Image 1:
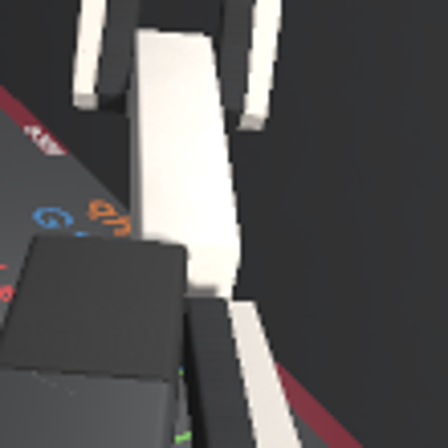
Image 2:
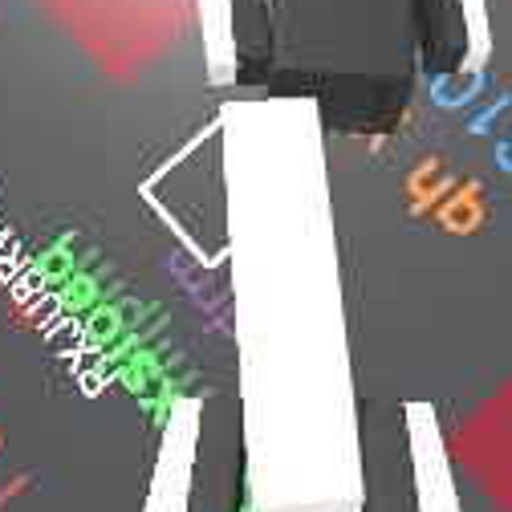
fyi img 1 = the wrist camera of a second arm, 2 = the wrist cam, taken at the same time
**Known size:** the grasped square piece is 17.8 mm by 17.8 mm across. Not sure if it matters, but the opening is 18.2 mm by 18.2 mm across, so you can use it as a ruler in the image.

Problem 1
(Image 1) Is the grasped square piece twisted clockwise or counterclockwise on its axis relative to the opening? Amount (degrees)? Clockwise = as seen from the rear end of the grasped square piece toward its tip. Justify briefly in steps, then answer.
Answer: Across its tip, its midline runs from (135, 277) to (233, 284)
Matched to the opening, that would run from (135, 280) to (233, 281)
So it's rolled about 5° counterclockwise
Answer: counterclockwise, 5°
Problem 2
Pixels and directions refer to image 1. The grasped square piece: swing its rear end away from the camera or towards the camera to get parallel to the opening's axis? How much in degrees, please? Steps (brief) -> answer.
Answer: Tip at (184, 280)
50 mm back along its center line: (173, 124)
If it were straight, that would be at (195, 160)
The difference has a component of 34.2 px towards the camera
At about 4.12 px/mm, that's 34.2 / 4.12 = 8.3 mm
Its rear end leans asin(8.3 / 50) = 10° that way, so its tip points away from the camera
Answer: away, 10°
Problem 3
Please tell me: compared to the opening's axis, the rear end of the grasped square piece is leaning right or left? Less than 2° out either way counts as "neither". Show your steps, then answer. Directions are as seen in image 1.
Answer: Tip at (184, 280)
50 mm back along its center line: (173, 124)
If it were straight, that would be at (195, 160)
The difference has a component of 26.3 px left
At about 4.54 px/mm, that's 26.3 / 4.54 = 5.8 mm
Its rear end leans asin(5.8 / 50) = 7° that way, so its tip points right
Answer: left
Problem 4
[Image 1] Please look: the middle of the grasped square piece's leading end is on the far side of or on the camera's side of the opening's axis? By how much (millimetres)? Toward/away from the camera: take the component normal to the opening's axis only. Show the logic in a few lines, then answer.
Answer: Image 1: tip at (184, 280), opening at (108, 304)
Image 2: tip at (270, 127), opening at (337, 103)
Let g be the gap along the axis, d the offset away from image 1's camera, and s the offset to the right in image 1
s ≈ 12.9 mm
In image 1 it looks 6.8 mm out along the axis: 0.57 g - 0.82 d + 0.05 s = 6.8
In image 2 it looks 4.6 mm out along the axis: 0.9 g + 0.43 d - 0.01 s = 4.6
Solving: g = 6.6 mm, d = -2.9 mm
Answer: camera's side, 2.9 mm
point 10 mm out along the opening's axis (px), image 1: (114, 274)
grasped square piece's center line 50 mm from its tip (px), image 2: (294, 371)
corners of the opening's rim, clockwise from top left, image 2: (295, 80), (391, 86), (376, 125), (288, 120)
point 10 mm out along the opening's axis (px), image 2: (337, 150)
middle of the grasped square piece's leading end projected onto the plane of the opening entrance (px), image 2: (271, 96)
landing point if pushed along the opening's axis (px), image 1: (183, 301)
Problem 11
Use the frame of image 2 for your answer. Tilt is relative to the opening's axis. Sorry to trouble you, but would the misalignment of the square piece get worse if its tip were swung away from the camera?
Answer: Yes
